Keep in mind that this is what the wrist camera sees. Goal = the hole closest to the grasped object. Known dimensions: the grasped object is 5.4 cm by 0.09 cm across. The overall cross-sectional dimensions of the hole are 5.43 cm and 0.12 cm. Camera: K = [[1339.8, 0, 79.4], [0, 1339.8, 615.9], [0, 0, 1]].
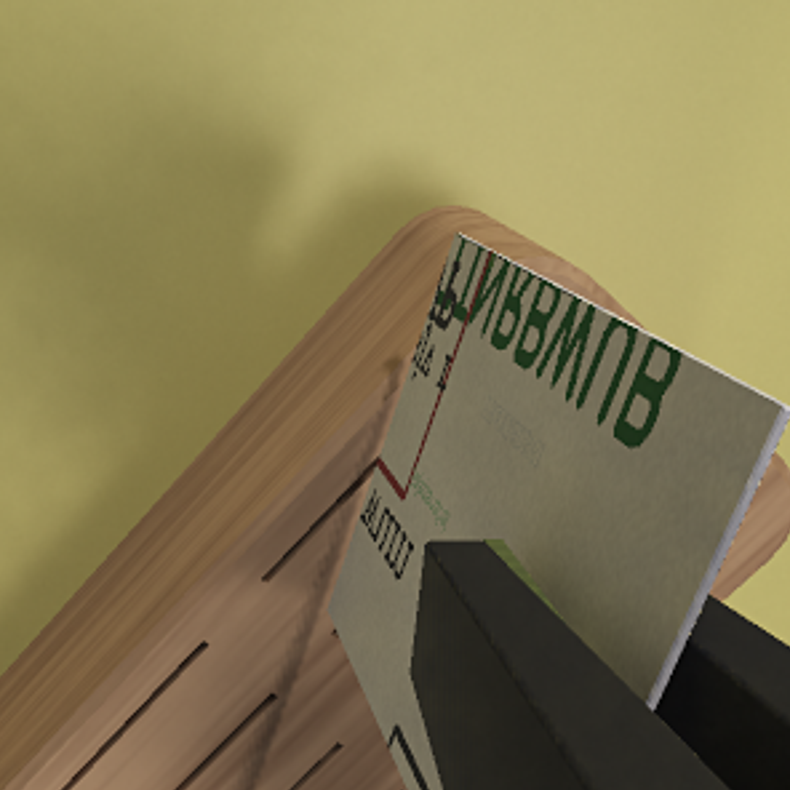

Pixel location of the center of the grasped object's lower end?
(390, 432)
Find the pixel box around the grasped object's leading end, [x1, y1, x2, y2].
[329, 243, 458, 601]
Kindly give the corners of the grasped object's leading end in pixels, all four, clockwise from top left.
(451, 243), (458, 244), (335, 601), (329, 600)
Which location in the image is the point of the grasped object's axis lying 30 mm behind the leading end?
(447, 504)
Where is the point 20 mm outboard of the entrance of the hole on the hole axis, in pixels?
(429, 493)
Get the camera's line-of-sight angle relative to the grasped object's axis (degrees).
21°
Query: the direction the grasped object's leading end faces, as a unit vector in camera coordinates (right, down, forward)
[-0.01, -0.40, 0.92]
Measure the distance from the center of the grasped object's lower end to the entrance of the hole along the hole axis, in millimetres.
4 mm
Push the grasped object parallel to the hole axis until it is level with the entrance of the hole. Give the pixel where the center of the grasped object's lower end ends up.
(384, 423)
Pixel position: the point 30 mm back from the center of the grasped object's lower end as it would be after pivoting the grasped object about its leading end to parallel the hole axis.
(445, 511)
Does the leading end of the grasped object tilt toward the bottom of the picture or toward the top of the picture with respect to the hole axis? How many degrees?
Down, 2°
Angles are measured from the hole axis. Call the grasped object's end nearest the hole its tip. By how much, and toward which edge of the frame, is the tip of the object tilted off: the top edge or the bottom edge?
2° toward the bottom edge
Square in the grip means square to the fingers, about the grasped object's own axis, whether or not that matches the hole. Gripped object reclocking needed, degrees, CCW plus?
+13°
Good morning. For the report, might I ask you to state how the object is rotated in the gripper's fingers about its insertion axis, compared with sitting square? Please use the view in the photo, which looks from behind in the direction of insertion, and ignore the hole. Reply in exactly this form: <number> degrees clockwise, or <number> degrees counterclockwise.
13 degrees clockwise
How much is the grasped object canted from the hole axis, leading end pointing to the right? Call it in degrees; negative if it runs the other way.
0
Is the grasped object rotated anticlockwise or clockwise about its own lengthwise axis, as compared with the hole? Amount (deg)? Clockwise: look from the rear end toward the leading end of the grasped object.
Anticlockwise, 26°
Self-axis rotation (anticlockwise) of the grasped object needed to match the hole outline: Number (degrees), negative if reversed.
-26
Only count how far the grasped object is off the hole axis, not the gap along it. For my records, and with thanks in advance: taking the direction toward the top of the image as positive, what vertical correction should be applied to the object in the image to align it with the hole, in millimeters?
-3 mm
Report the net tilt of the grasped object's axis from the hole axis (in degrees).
2°
